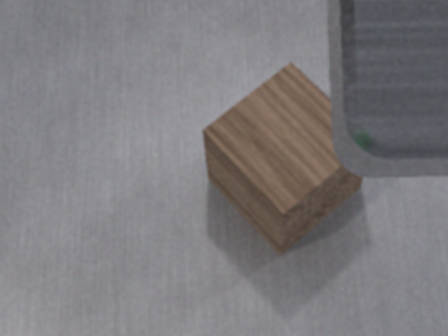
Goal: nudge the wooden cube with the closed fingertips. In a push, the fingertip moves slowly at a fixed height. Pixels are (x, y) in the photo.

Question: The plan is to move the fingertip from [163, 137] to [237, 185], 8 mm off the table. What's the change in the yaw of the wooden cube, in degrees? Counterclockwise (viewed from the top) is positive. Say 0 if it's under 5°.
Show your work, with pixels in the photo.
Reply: In the photo, it goes mostly right.
The center of mass is at [285, 160]. Projected to the push's height, it's at [284, 175].
The push's line passes below the center of mass.
Pushing right, below the center of mass, turns it counterclockwise.
Answer: 29
